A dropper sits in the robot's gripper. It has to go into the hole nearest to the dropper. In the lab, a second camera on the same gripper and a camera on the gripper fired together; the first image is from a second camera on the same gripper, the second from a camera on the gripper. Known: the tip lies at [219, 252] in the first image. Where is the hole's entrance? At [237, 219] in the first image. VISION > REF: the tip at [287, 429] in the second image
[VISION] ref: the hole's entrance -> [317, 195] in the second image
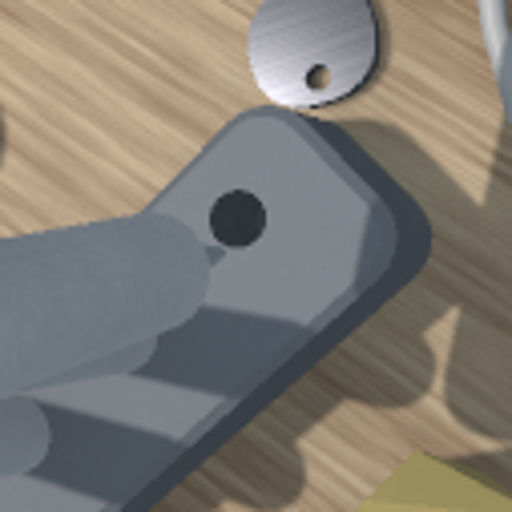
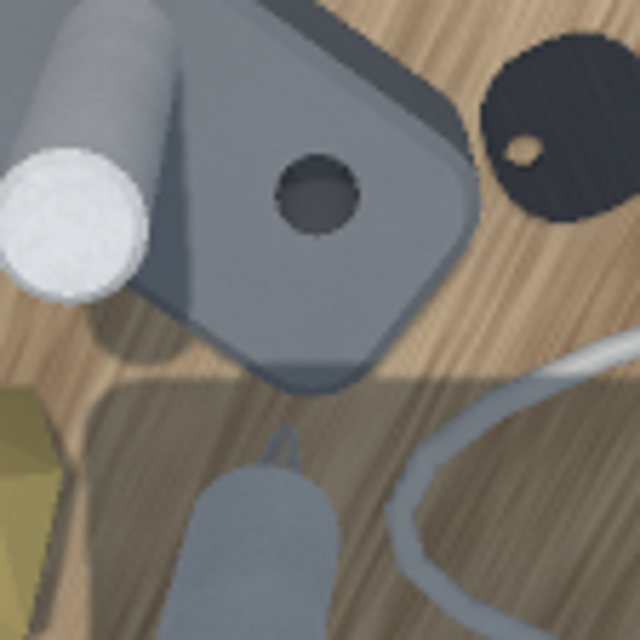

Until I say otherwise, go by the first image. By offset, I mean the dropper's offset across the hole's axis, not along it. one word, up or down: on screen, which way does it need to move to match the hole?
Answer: up
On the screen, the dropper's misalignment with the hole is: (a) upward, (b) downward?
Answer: (b) downward
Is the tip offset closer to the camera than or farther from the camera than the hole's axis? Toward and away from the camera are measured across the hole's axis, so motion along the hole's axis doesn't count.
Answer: closer
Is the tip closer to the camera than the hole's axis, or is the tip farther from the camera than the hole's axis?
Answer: closer
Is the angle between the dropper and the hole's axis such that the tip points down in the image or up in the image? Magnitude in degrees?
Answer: 5° up
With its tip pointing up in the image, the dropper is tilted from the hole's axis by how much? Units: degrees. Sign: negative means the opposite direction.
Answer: 5
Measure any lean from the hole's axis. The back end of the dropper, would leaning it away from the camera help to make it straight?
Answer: Yes
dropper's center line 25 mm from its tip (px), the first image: [140, 275]
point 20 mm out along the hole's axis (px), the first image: [185, 216]
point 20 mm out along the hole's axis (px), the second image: [318, 253]
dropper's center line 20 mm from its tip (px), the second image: [266, 524]
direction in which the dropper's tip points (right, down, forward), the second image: [0.12, -0.44, 0.89]
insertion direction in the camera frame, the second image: [0.04, -0.40, 0.92]
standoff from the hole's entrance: 36.7 mm
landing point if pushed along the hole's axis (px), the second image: [288, 303]
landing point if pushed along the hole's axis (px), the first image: [311, 252]
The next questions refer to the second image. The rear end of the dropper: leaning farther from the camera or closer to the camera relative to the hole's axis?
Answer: farther
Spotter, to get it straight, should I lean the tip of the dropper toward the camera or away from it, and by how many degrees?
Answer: Away from the camera, 3°
